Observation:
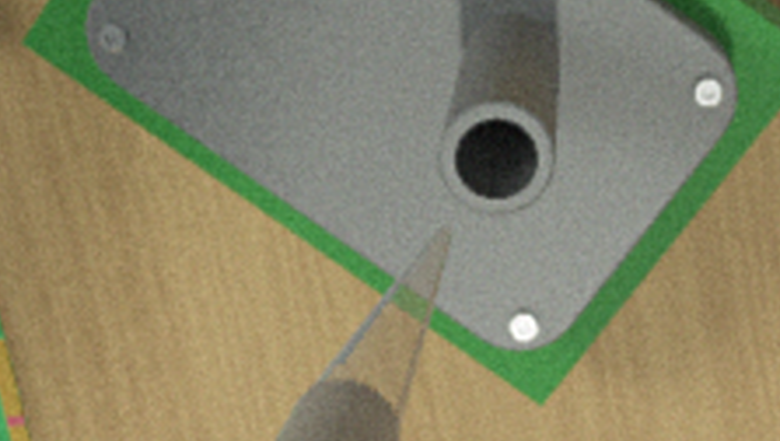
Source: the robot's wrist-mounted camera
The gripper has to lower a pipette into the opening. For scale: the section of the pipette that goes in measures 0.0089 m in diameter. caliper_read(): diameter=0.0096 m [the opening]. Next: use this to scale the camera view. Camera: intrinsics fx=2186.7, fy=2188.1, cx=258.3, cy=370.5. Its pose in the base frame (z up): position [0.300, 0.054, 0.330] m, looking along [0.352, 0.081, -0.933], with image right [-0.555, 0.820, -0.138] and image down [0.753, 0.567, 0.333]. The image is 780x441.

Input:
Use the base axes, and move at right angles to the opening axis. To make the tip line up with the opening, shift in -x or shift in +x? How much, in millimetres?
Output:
3 mm -x
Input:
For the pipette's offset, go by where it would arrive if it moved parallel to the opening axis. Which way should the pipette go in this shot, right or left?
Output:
It should go right.
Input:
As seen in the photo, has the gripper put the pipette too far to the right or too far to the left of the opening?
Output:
It has put it too far to the left.
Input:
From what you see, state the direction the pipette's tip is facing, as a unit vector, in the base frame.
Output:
[-0.14, 0.05, -0.99]
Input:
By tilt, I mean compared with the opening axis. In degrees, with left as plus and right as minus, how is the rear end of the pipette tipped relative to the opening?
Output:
+6.7°
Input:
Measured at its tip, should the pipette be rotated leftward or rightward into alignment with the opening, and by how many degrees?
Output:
Leftward, 6.7°
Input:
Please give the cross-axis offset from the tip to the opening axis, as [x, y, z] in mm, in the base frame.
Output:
[-3.2, 3.0, 0.0]
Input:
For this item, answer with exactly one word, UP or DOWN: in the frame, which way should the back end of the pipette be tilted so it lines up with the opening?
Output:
UP
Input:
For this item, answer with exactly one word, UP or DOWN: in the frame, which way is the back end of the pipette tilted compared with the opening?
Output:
DOWN
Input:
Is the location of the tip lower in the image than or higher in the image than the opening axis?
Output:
lower
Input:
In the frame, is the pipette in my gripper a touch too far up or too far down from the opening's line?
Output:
down
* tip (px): (443, 234)
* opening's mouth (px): (496, 159)
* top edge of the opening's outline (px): (497, 118)
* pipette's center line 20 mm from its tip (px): (405, 310)
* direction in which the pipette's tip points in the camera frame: [0.25, -0.41, 0.88]
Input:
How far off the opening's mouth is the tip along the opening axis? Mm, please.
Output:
Hard to tell from nearly end-on: probably 20 to 46 mm. A side view would settle it.
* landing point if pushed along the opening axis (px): (458, 166)
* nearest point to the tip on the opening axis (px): (486, 226)
